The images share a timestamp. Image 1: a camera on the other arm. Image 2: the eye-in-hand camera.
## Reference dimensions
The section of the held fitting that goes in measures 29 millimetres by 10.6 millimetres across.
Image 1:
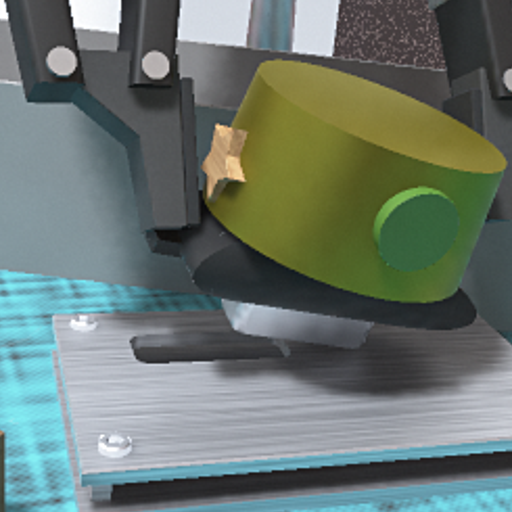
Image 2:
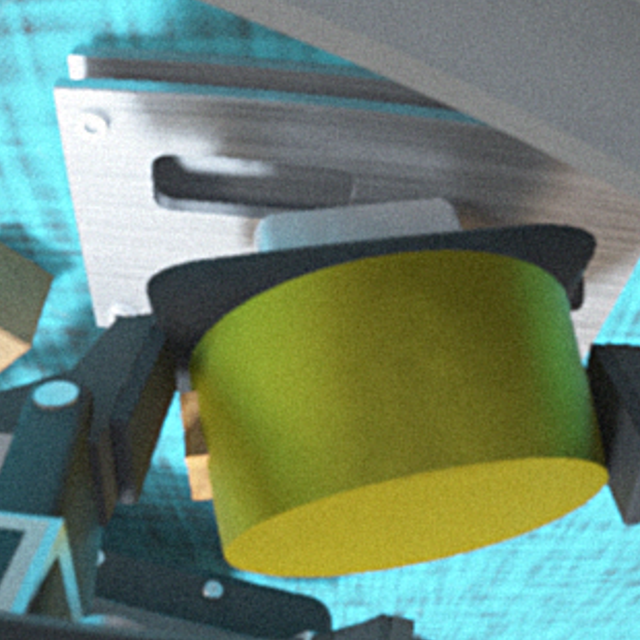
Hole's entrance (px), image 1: (210, 346)
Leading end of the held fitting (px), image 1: (292, 326)
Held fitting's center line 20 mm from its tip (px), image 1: (330, 237)
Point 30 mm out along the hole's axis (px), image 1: (224, 197)
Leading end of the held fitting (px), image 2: (353, 227)
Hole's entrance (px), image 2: (251, 190)
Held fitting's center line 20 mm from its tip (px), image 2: (380, 347)
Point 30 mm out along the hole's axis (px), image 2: (224, 356)
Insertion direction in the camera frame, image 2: [0.04, -0.79, 0.61]
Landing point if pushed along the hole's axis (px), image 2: (354, 207)
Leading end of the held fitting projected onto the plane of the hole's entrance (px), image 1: (289, 346)

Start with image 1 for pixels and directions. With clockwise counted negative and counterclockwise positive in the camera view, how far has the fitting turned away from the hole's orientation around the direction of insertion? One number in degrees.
+3°

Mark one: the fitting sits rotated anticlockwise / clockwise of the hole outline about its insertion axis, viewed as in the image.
anticlockwise

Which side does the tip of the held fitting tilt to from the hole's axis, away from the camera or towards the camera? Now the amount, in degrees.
3° away

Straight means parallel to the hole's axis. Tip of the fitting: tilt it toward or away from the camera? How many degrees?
Toward, 3°

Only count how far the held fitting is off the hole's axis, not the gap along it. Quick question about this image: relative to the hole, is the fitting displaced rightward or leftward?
It's displaced rightward.

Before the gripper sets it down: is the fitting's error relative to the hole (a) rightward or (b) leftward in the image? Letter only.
a

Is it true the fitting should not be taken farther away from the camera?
Yes

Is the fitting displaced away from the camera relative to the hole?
Yes

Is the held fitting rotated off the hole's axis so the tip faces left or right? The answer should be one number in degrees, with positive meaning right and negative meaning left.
-14

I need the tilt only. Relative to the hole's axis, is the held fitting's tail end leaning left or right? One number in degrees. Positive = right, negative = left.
14
